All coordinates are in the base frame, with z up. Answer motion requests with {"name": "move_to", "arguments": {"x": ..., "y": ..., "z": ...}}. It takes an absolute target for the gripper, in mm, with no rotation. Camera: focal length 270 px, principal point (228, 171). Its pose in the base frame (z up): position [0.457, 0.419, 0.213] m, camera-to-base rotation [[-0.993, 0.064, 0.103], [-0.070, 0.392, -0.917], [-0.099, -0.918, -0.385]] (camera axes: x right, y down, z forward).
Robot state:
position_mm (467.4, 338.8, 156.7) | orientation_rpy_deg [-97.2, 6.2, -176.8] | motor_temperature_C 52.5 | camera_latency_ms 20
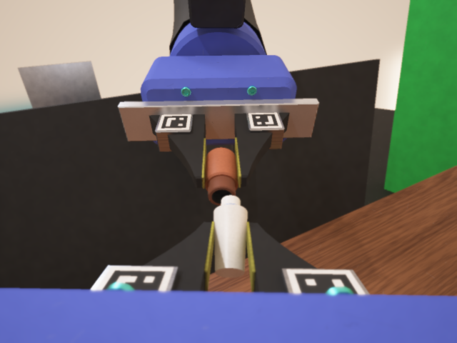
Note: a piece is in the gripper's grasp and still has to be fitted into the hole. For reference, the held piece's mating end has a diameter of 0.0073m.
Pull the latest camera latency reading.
20 ms

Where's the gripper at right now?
(467.4, 338.8, 156.7)

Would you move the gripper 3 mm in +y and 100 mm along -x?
{"name": "move_to", "arguments": {"x": 367.4, "y": 341.8, "z": 156.7}}
